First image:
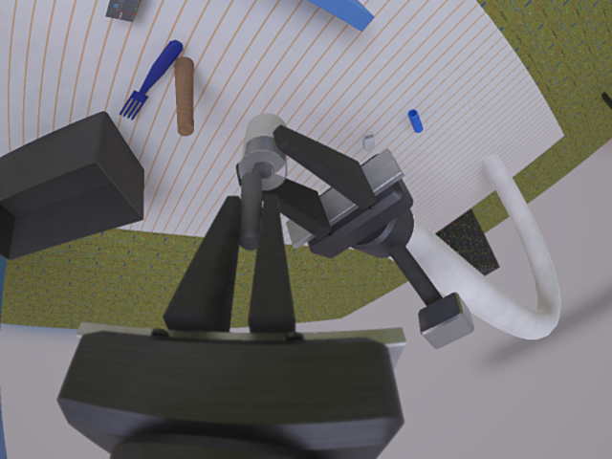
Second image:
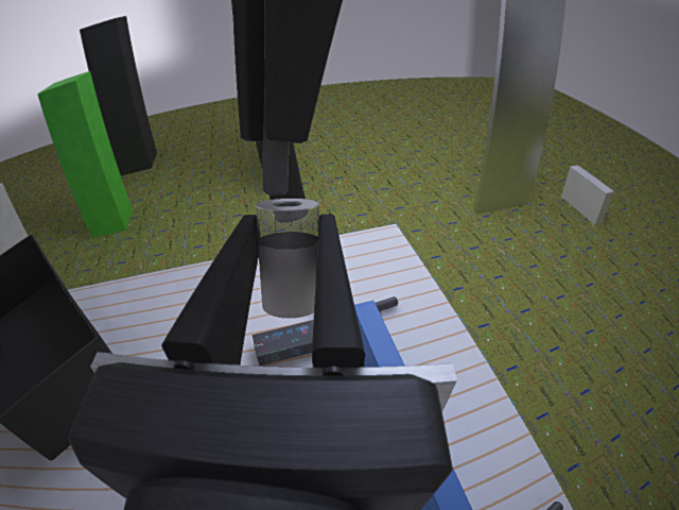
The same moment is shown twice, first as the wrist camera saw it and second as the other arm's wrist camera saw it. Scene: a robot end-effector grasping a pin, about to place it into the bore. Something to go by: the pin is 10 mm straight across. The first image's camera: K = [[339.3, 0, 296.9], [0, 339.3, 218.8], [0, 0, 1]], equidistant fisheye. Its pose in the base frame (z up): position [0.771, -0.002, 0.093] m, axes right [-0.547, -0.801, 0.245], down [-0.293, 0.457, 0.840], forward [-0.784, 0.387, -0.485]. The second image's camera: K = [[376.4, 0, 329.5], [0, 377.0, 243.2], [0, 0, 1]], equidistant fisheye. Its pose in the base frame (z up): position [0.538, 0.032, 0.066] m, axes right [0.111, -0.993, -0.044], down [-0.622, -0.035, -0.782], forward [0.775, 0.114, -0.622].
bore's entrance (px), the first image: x=262, y=171
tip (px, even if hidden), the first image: x=251, y=178
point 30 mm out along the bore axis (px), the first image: x=259, y=210
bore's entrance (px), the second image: x=287, y=203
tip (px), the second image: x=275, y=193
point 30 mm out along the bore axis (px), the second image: x=286, y=125
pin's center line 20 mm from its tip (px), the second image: x=276, y=142
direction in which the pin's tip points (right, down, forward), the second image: [-0.05, 0.94, 0.34]
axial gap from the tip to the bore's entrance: 3.8 mm
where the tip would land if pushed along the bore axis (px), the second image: x=275, y=202
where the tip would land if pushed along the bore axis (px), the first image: x=252, y=174

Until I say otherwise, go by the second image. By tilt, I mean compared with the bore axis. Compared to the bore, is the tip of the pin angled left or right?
Left.

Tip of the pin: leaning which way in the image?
Left

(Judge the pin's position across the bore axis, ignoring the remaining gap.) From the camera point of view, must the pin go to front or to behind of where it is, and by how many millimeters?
To front, 3.1 mm

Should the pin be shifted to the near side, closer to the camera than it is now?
Yes

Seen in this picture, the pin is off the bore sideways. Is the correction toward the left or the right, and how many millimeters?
Toward the right, 4.7 mm

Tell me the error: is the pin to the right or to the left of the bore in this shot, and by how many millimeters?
To the left, 4.7 millimeters
